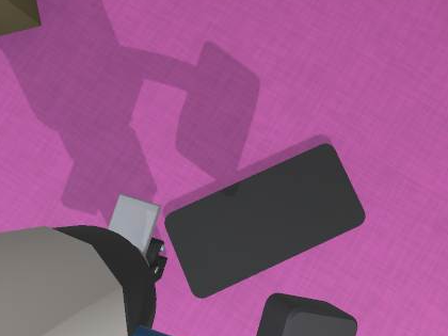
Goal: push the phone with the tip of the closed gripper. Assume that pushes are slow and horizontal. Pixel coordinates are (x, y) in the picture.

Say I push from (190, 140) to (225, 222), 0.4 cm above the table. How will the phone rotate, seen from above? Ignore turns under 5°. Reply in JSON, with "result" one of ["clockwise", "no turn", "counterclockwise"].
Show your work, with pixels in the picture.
In the picture, it goes mostly down.
The center of mass is at (265, 218).
The push's line passes left of the center of mass.
Pushing down, left of the center of mass, turns it counterclockwise.
Answer: {"result": "counterclockwise"}
